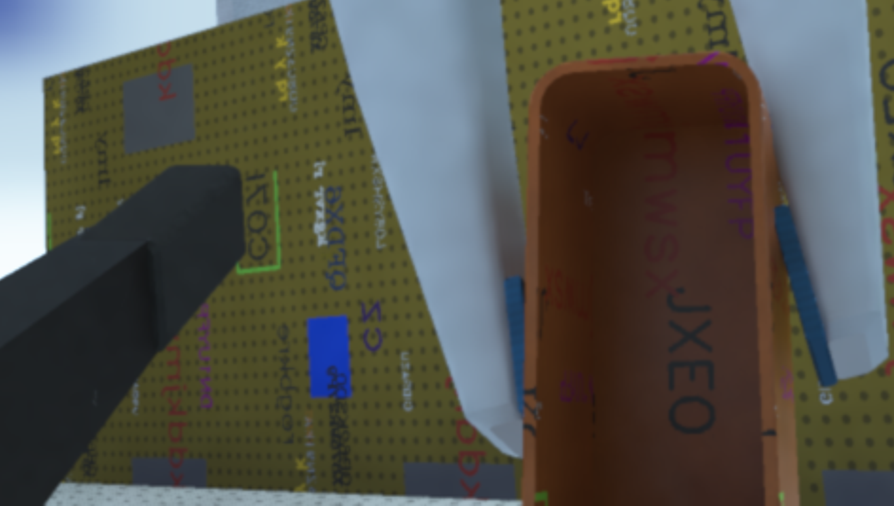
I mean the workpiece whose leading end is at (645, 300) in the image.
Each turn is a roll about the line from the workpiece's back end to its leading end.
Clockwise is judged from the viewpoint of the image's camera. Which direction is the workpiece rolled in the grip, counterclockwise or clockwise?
clockwise
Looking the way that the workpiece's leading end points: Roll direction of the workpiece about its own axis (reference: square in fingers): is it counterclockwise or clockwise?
counterclockwise
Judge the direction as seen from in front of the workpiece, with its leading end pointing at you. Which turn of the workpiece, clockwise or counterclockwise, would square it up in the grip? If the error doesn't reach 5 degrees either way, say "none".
counterclockwise
